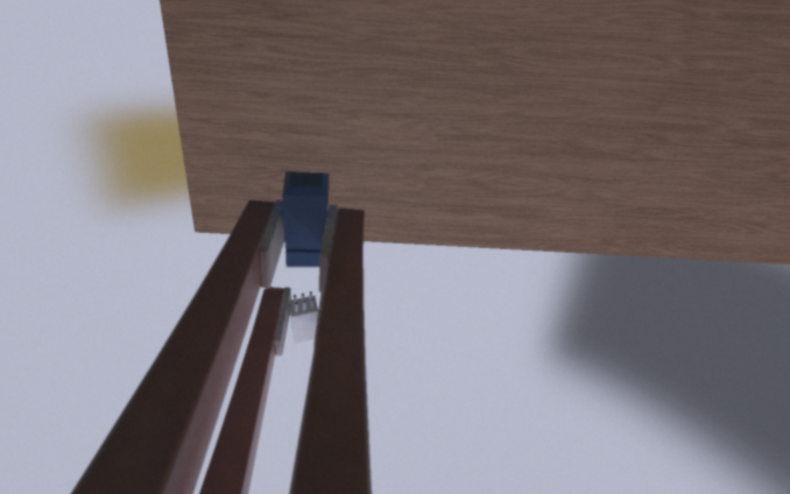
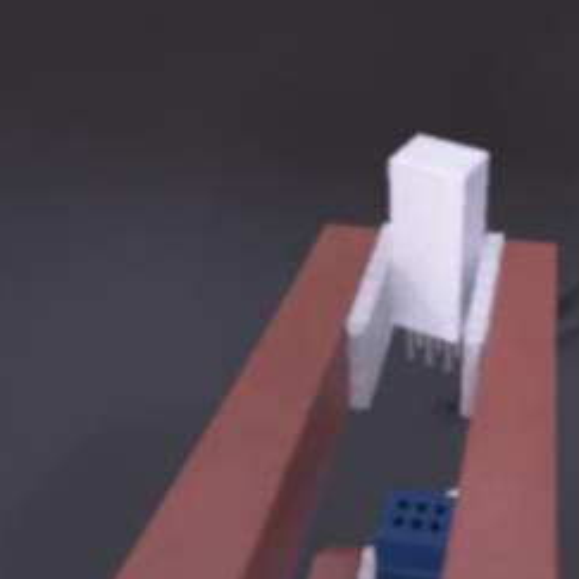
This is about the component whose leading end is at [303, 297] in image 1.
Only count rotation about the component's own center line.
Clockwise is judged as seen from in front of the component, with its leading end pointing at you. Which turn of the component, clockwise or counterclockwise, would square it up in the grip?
Clockwise

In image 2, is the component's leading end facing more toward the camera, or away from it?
Away

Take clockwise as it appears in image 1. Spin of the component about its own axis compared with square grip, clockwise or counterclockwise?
Counterclockwise
